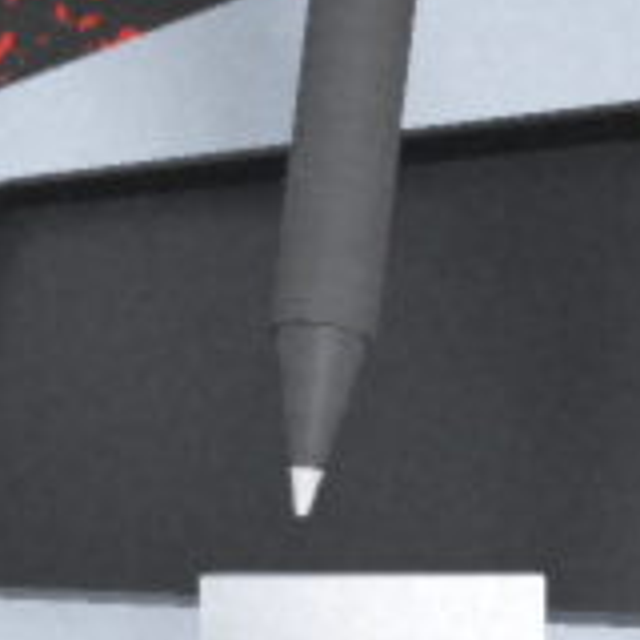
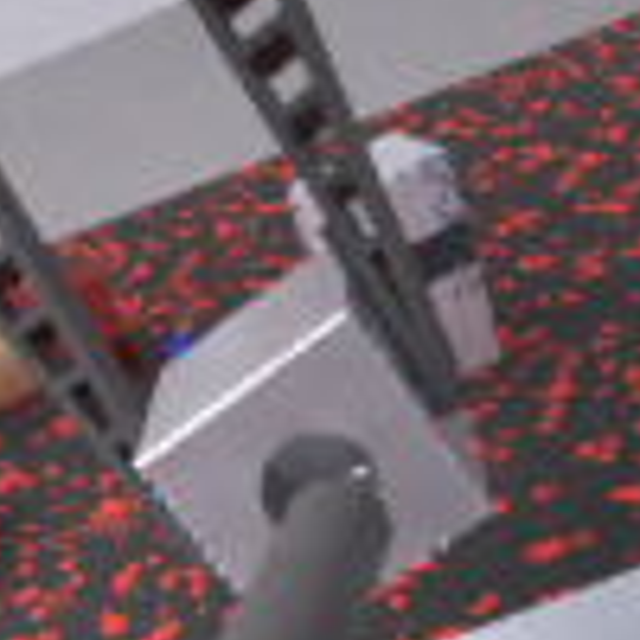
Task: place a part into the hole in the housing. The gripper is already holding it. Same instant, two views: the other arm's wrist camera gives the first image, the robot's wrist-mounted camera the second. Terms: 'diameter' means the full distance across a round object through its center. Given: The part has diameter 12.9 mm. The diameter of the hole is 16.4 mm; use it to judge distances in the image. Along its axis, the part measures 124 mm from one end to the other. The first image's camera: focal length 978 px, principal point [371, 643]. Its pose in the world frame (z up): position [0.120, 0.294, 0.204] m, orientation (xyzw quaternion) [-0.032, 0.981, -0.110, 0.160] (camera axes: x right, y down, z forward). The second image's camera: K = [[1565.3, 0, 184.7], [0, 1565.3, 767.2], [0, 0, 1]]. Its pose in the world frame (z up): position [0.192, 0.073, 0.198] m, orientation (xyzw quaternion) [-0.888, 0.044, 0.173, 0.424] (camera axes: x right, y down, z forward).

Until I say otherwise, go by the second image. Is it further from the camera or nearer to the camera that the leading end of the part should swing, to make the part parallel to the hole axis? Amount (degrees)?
2° nearer
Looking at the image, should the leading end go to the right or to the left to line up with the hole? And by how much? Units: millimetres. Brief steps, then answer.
Leading end at [363, 472], hole at [319, 489]
Gap along the axis ≈ 9.5 mm
Pushed straight in, it lands at [361, 448]
Its miss has a component of 43.2 px to the right
Scale that way ≈ 7.38 px/mm
Offset = 43.2 / 7.38 = 5.9 mm
Answer: 5.9 mm left
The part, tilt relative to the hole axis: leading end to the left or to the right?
Right
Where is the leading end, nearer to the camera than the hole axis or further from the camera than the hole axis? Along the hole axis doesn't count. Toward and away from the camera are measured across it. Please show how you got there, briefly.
The second image: leading end at [363, 472], hole at [319, 489]
The first image: leading end at [301, 514], hole at [365, 594]
Let g be the gap along the axis, d the offset away from the second image's camera, and s the offset to the right in the second image
s ≈ 5.8 mm
In the second image it looks -2.0 mm out along the axis: 0.35 g + 0.94 d - 0.04 s = -2.0
In the first image it looks 9.6 mm out along the axis: 0.99 g - 0.11 d - 0.07 s = 9.6
Solving: g = 9.5 mm, d = -5.4 mm
Answer: Nearer
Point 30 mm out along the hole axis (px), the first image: [365, 354]
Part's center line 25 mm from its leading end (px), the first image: [325, 307]
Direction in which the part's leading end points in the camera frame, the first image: [-0.12, 0.99, 0.04]
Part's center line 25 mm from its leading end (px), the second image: [333, 541]
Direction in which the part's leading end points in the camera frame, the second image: [0.24, -0.48, 0.85]
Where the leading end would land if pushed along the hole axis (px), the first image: [300, 593]
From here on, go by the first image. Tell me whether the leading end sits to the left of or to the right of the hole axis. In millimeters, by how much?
7.9 mm left
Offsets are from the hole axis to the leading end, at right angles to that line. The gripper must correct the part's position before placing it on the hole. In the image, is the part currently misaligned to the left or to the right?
To the left
